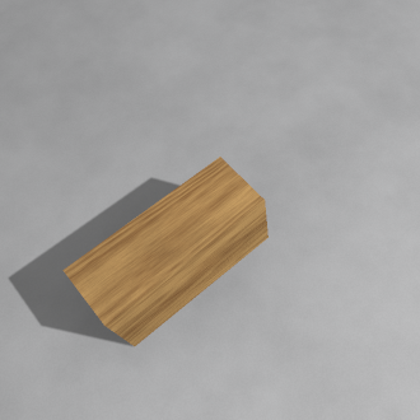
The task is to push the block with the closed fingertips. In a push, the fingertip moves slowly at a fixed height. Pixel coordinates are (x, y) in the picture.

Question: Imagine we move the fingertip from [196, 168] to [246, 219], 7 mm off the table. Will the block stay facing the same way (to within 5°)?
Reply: No.
